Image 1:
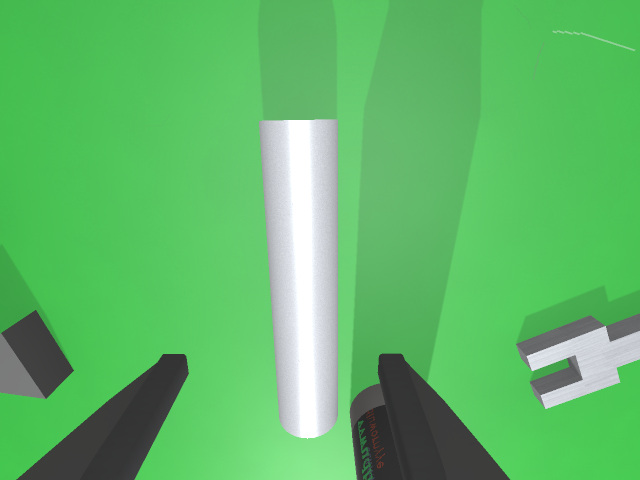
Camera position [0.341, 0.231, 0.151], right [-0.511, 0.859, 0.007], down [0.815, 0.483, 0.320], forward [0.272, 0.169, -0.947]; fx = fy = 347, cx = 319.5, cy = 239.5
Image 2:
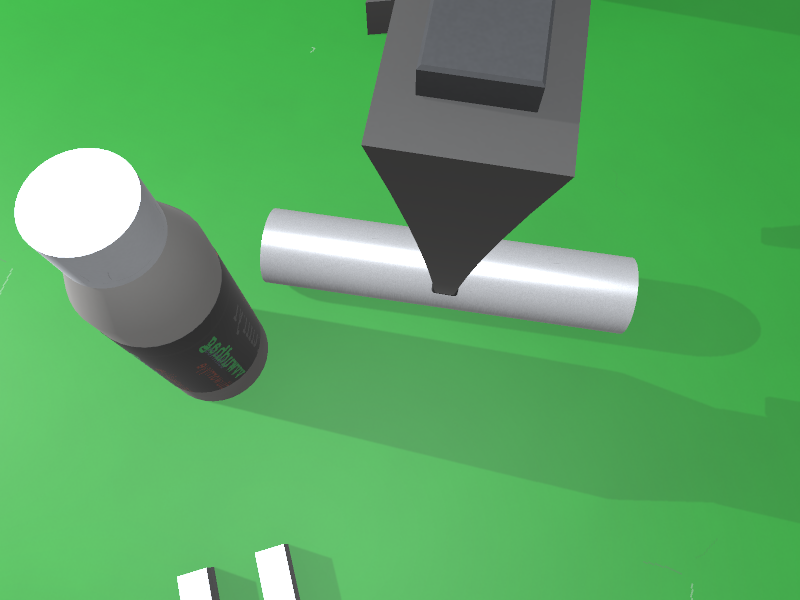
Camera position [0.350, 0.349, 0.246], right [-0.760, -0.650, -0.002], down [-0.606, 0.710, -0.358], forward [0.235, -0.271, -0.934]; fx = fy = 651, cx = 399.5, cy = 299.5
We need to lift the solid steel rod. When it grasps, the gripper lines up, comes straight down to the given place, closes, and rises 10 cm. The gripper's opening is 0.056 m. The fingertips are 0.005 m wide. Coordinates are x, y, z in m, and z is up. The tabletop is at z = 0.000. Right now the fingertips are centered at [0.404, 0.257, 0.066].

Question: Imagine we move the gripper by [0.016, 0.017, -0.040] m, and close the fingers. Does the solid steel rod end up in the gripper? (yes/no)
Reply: no

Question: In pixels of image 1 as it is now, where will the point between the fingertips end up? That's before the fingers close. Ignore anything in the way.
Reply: [308, 345]

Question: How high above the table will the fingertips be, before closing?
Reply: 0.026 m

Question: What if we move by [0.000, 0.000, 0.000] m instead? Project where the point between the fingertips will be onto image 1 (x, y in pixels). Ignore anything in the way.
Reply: [282, 363]

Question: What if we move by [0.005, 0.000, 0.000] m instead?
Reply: [276, 375]

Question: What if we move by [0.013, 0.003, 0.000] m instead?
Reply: [270, 398]
